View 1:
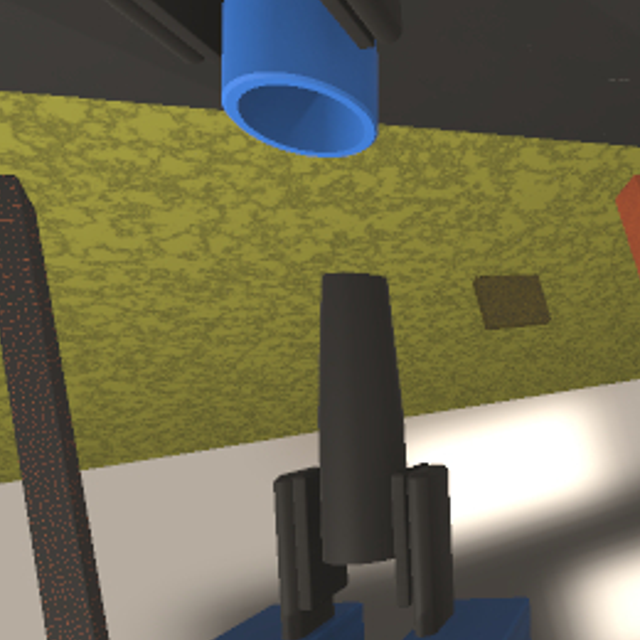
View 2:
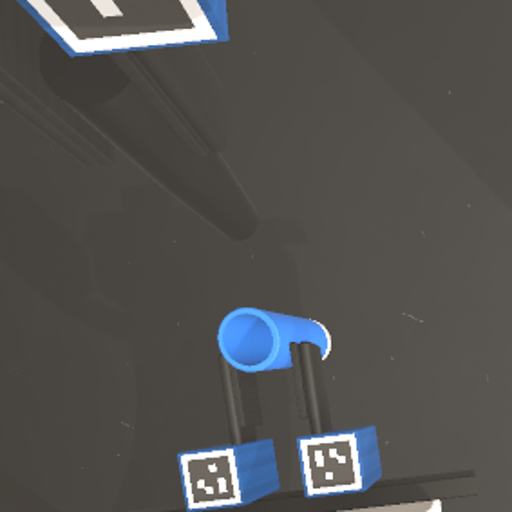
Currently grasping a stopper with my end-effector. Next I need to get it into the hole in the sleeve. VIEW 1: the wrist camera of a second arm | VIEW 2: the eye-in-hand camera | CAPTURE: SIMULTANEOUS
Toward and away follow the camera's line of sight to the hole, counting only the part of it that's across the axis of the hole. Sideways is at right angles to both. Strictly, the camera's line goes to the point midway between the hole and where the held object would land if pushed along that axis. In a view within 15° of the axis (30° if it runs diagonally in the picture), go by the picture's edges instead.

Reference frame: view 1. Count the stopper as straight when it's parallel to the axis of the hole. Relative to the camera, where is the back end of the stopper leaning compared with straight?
Away from the camera
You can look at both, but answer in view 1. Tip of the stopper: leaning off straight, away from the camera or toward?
Toward
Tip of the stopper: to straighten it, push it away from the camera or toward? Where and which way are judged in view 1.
Away
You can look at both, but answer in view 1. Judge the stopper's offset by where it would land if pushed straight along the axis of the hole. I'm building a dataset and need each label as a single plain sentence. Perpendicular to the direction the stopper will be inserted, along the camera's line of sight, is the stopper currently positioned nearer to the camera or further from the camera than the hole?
It is positioned further from the camera.
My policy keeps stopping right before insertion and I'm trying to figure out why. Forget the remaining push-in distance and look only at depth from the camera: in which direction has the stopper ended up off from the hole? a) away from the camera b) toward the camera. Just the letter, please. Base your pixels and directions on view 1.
a
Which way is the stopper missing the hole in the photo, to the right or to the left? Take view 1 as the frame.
It's missing it to the right.
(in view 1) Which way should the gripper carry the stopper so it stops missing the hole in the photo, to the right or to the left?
It should carry it to the left.
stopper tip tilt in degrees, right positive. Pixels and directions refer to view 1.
-2
